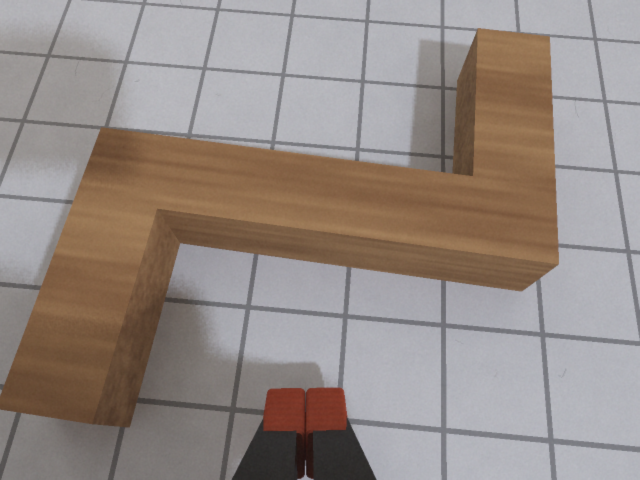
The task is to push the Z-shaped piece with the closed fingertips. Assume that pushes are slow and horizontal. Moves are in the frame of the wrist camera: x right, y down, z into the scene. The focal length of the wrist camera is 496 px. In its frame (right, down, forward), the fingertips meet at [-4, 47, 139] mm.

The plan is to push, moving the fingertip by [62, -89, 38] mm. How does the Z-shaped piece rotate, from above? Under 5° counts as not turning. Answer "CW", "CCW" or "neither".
CCW

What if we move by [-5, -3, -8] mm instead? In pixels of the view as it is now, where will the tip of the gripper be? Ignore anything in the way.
[286, 409]
